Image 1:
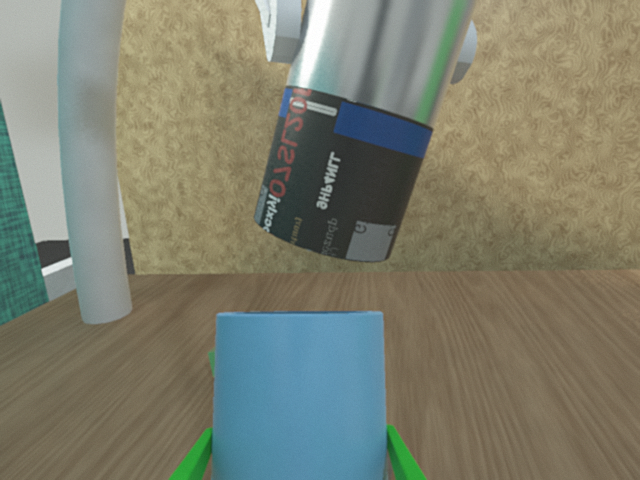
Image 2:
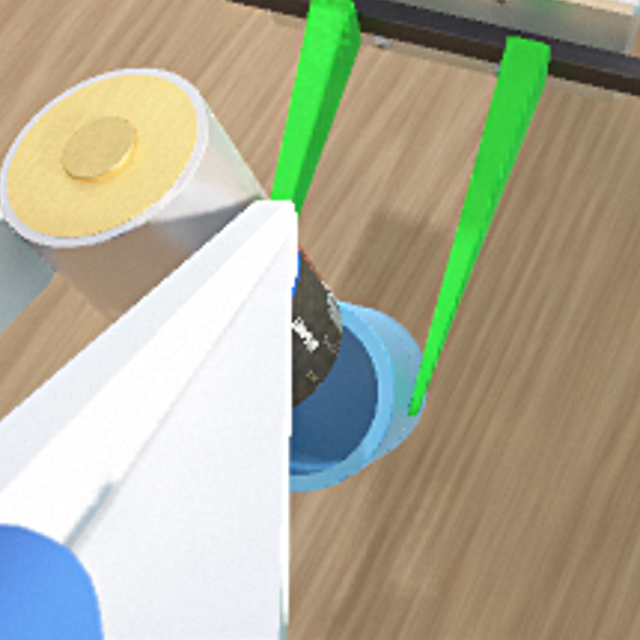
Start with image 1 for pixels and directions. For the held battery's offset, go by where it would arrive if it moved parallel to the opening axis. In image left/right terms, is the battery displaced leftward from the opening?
No

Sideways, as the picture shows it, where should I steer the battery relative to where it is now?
Further left

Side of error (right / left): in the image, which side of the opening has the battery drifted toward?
Right

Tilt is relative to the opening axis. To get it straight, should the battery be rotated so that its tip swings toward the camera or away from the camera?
Toward the camera

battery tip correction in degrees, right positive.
16

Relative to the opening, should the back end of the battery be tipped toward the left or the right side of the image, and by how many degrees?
Toward the left side, 16 degrees

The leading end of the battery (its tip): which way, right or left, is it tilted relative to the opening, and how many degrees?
Left, 16°

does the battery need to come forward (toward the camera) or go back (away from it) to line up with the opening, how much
back, 9 mm

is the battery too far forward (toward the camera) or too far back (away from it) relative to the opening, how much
too far forward, 9 mm
